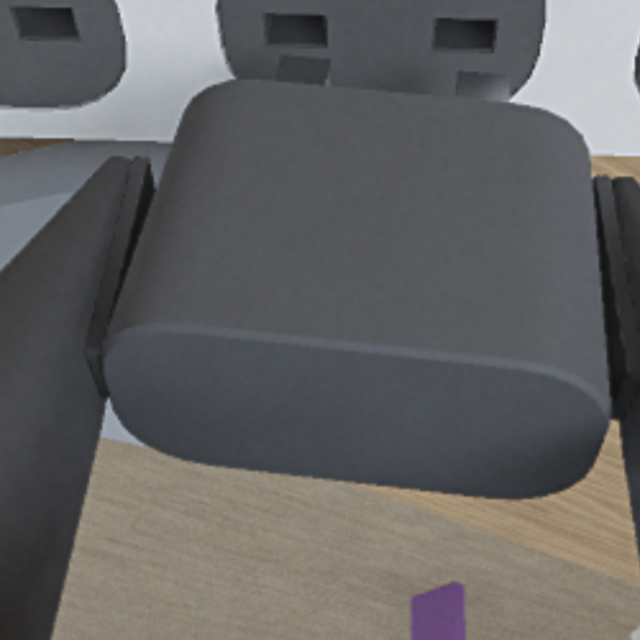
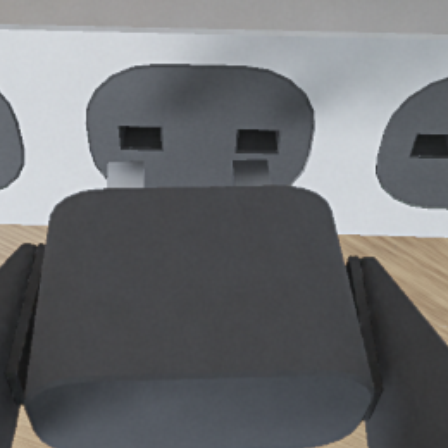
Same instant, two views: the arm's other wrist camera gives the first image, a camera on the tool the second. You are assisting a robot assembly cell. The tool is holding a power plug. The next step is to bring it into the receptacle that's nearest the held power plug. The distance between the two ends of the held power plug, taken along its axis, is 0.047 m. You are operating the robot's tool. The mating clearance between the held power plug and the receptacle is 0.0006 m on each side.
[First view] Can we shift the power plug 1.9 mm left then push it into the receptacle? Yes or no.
No. Swing the power plug's back end 4° right and 3° away from the camera, pivoting on its tip. Then make that move, and guide it straight in.
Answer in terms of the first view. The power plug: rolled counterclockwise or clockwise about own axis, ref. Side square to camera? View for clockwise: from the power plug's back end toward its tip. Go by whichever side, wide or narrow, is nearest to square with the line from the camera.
Counterclockwise
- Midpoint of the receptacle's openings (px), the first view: (379, 33)
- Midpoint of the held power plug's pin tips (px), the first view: (393, 74)
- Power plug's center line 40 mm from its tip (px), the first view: (357, 355)
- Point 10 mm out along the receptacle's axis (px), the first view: (377, 88)
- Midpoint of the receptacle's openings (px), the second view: (199, 140)
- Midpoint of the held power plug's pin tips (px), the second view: (187, 166)
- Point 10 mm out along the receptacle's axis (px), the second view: (198, 177)
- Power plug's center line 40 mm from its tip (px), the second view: (197, 371)
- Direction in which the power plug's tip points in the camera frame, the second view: [-0.04, -0.74, 0.67]
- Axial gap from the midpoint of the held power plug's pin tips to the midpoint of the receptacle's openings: 7.3 mm
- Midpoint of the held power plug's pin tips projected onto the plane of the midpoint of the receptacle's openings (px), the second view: (189, 139)
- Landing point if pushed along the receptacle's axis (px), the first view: (394, 34)
